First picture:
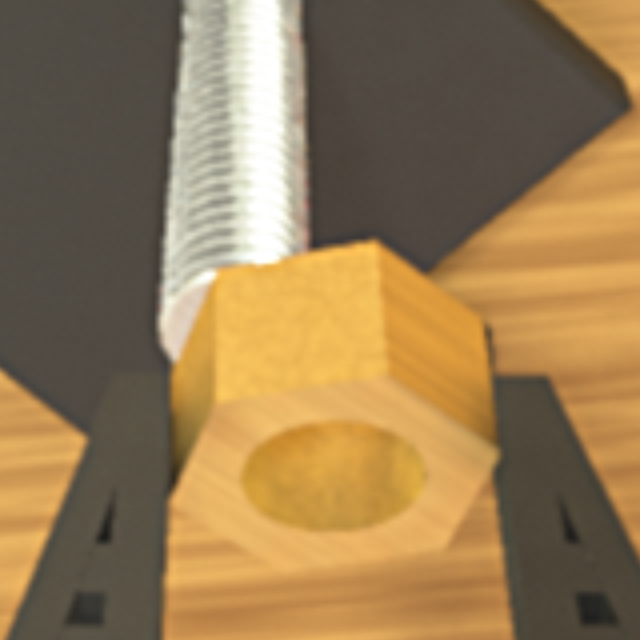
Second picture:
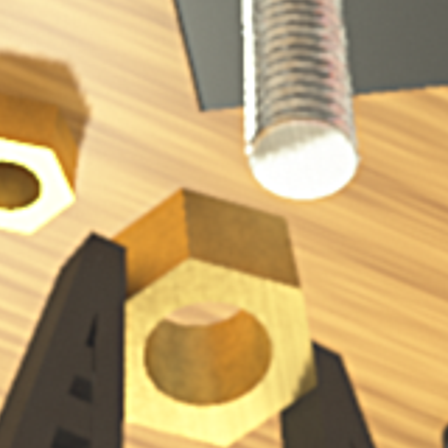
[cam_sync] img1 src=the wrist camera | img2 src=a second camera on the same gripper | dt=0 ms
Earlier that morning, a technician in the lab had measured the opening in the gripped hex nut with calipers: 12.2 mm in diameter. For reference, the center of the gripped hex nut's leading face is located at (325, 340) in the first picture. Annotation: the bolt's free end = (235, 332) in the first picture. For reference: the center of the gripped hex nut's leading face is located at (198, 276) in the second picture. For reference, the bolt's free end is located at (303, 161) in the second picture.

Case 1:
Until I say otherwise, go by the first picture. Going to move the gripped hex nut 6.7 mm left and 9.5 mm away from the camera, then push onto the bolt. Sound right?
No. Tilt the gripped hex nut's rear end 12 degrees toward the camera, pivoting on its leading end. Then make that move, and slide it straight on.
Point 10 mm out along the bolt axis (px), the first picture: (233, 432)
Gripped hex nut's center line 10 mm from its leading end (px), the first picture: (333, 475)
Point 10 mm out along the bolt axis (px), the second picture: (308, 239)
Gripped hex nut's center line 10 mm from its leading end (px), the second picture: (207, 353)
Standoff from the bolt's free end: 11.5 mm
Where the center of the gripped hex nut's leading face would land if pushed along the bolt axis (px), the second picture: (201, 185)
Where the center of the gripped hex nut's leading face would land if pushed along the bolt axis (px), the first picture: (321, 230)
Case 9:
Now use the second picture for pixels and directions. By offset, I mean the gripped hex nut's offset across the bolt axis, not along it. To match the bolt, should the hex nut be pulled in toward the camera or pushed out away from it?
Pulled in
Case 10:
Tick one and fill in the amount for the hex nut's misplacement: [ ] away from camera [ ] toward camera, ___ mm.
Away from camera, 3.7 mm
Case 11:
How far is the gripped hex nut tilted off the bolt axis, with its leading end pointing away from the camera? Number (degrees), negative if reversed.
10
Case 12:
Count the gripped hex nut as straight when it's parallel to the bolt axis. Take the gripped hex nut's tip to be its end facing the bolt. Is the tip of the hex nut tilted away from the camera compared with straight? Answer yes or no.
yes
